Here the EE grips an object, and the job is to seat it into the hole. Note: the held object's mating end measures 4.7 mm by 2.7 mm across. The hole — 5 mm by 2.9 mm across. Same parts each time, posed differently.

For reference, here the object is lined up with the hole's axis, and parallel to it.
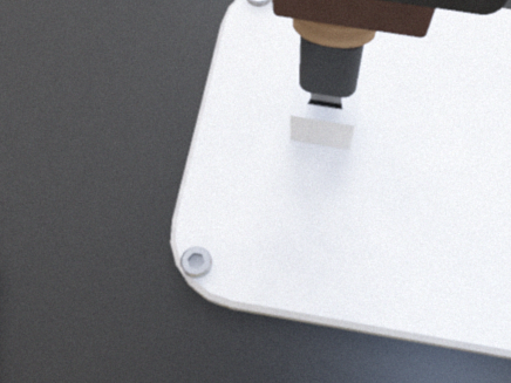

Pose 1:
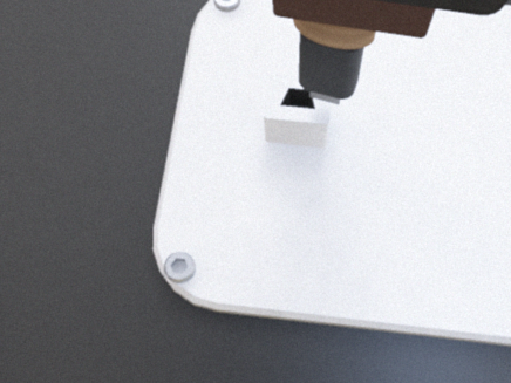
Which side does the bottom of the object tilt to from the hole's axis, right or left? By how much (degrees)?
0°

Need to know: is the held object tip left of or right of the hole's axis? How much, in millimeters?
4 mm right

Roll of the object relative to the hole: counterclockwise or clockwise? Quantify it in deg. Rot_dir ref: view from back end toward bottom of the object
11° clockwise

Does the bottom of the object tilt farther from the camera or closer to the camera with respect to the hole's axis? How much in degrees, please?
0°

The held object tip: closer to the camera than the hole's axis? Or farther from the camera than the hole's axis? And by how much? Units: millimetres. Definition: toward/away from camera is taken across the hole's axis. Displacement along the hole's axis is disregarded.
1 mm closer
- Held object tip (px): (326, 94)
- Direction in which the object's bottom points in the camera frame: [0.00, 0.37, 0.93]

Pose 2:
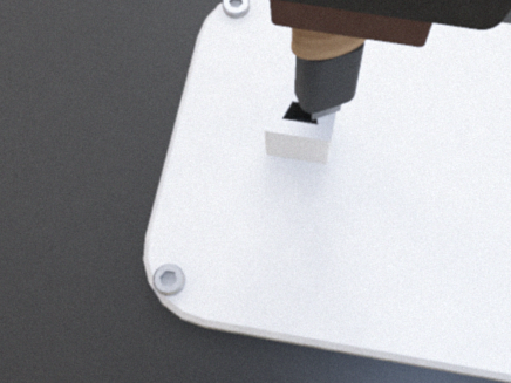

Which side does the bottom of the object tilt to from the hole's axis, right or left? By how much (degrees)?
1° left

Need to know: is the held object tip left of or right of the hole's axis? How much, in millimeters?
3 mm right

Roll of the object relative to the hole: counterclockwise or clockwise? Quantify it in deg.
32° counterclockwise

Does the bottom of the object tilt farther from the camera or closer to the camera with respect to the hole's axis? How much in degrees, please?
3° closer

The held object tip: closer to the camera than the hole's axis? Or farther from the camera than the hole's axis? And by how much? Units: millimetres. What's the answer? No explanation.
1 mm farther
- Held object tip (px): (322, 108)
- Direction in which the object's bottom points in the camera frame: [-0.01, 0.42, 0.91]

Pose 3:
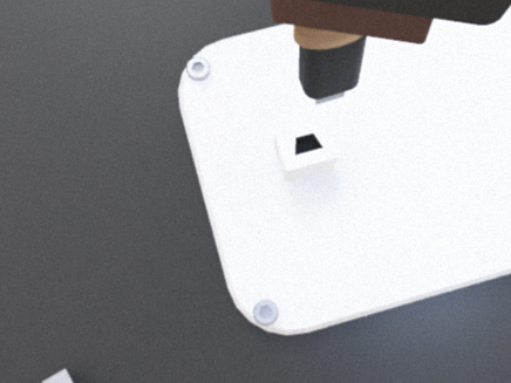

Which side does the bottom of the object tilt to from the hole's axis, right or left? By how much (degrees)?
4° right

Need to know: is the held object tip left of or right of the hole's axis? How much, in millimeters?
1 mm right

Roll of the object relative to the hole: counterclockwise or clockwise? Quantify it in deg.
2° counterclockwise

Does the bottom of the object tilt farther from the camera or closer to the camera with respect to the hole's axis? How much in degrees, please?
8° closer

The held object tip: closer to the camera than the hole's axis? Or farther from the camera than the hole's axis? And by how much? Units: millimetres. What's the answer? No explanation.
1 mm farther
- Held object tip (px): (326, 94)
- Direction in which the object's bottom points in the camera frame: [0.00, 0.37, 0.93]

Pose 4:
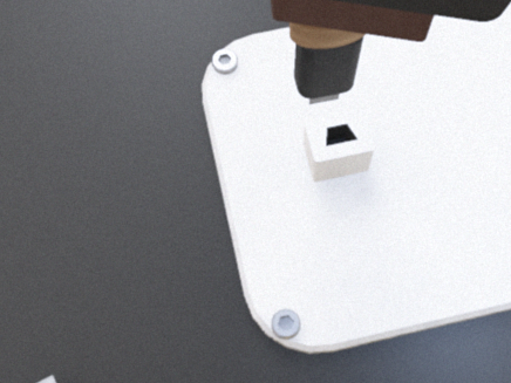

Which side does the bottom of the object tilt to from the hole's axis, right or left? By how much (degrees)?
1° left

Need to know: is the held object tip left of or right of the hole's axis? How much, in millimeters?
4 mm left

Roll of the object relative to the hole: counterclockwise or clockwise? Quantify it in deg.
1° clockwise

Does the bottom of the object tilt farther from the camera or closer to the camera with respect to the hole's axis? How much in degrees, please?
0°

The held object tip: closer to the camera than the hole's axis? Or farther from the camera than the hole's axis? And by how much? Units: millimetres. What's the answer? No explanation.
1 mm farther
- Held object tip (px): (321, 94)
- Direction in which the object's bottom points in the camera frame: [-0.02, 0.37, 0.93]

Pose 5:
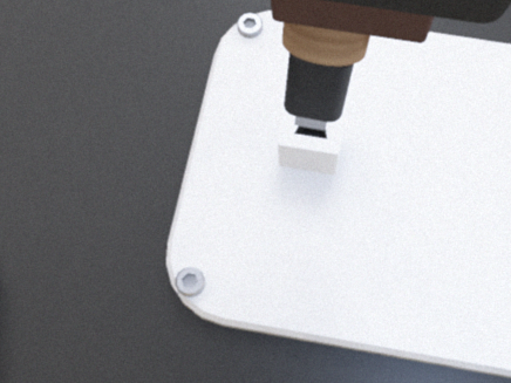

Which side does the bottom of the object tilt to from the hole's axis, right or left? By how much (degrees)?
3° left

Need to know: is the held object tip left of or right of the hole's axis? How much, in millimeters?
0 mm

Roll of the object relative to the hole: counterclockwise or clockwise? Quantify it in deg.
0°

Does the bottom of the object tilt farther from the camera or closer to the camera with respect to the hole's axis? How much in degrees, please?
6° closer

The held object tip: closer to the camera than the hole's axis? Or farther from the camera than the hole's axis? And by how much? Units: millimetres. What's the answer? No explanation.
4 mm closer
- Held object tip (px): (311, 120)
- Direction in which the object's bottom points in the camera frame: [-0.06, 0.46, 0.89]

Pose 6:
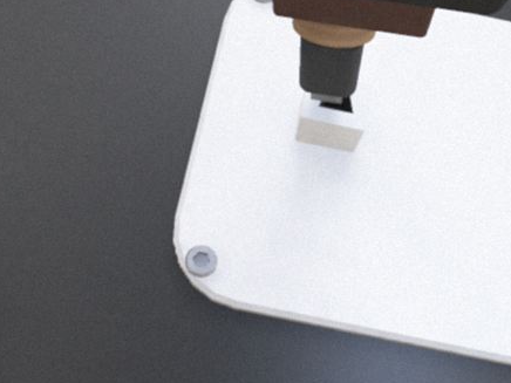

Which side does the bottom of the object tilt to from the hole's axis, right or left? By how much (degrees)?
6° right

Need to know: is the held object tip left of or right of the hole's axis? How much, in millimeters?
2 mm left

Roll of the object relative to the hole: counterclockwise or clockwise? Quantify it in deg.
1° counterclockwise
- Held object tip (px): (326, 94)
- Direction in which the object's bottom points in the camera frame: [0.00, 0.37, 0.93]

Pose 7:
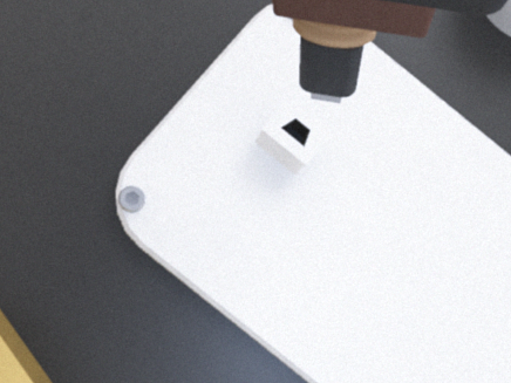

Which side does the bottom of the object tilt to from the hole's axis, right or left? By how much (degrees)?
11° right

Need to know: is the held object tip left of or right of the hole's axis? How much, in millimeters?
0 mm

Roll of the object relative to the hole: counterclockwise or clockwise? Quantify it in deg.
26° counterclockwise

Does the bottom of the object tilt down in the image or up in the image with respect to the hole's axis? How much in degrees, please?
10° down

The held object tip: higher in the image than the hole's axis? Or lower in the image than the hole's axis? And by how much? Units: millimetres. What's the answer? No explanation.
0 mm
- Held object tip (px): (326, 94)
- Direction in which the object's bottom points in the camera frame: [0.00, 0.37, 0.93]
